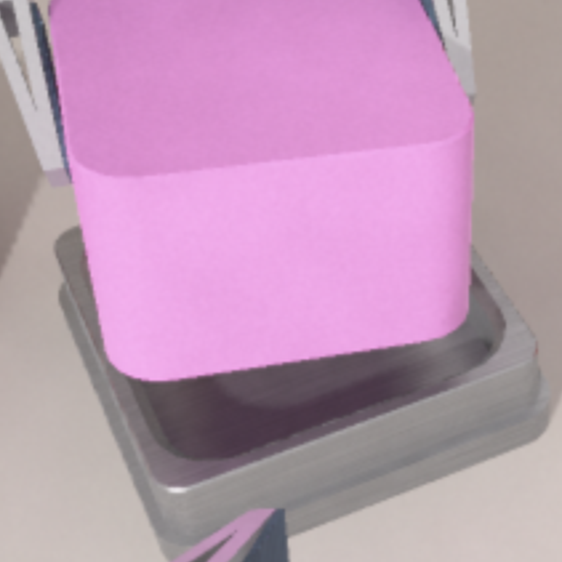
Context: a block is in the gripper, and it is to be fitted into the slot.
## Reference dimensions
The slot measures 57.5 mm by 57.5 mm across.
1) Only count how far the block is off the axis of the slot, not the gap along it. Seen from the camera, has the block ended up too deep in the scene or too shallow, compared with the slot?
Too shallow

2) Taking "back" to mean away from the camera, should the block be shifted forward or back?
back

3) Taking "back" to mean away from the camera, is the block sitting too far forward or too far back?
too far forward

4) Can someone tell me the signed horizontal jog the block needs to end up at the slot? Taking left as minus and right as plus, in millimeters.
+1.7 mm

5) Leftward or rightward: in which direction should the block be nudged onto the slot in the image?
Rightward

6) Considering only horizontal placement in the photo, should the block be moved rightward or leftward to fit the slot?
It should be moved rightward.

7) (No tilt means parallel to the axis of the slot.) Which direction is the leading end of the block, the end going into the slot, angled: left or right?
left

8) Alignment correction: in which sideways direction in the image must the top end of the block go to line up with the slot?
Left

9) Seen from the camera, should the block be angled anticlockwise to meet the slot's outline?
Yes

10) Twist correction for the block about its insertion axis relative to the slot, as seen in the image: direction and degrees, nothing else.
counterclockwise 10°

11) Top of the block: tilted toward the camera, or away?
Away
